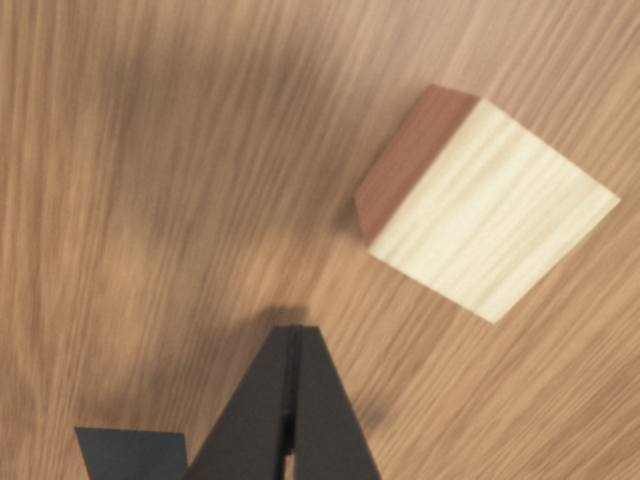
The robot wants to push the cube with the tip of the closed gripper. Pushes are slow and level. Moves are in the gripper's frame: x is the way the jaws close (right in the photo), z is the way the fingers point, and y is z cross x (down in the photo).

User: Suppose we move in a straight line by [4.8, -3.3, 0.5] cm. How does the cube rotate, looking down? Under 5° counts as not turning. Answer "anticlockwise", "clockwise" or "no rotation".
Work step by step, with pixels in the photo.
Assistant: The push goes from [297, 346] to [506, 232].
In the photo, it goes mostly right.
The center of mass is at [460, 196]. Projected to the push's height, it's at [456, 192].
The push's line passes below the center of mass.
Pushing right, below the center of mass, turns it counterclockwise.
Answer: anticlockwise

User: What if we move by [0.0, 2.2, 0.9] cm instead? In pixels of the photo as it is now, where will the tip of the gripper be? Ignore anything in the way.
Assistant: [301, 370]
